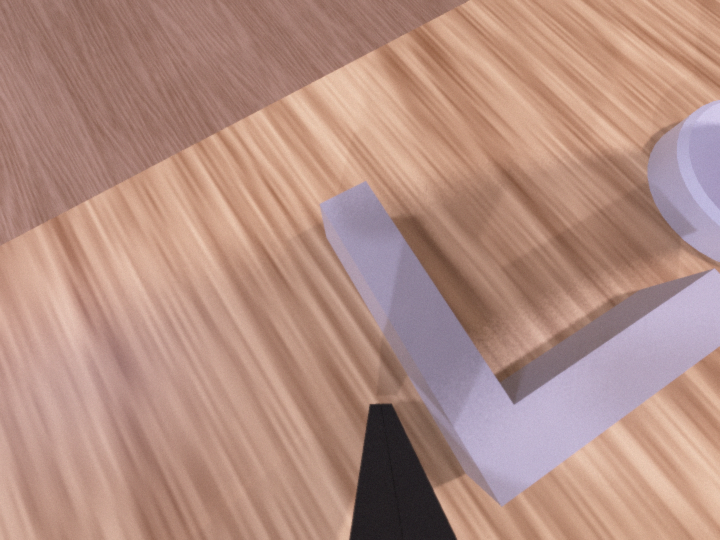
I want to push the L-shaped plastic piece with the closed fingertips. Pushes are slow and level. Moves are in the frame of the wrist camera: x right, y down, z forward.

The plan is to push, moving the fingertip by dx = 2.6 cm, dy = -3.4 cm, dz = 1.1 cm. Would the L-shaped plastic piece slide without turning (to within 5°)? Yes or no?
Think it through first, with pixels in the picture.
The push goes from [380, 417] to [439, 325].
In the picture, it goes mostly up.
The center of mass is at [500, 342]. Projected to the push's height, it's at [493, 343].
The push's line passes left of the center of mass.
Pushing up, left of the center of mass, turns it clockwise.
Answer: No

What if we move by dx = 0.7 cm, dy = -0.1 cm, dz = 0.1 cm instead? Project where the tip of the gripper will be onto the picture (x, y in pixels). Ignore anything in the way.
[398, 413]

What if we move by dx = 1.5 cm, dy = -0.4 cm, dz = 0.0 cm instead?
[418, 408]
